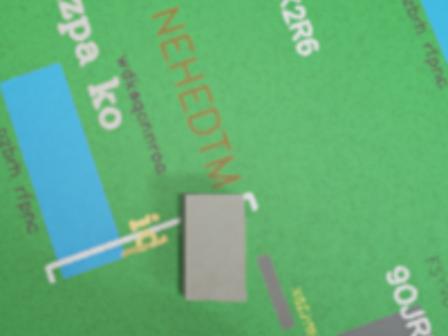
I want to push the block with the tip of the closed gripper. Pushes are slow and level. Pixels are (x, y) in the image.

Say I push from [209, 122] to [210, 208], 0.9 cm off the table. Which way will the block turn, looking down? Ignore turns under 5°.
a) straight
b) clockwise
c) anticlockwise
a

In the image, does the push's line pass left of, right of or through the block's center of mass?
Through it

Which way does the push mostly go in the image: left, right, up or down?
down
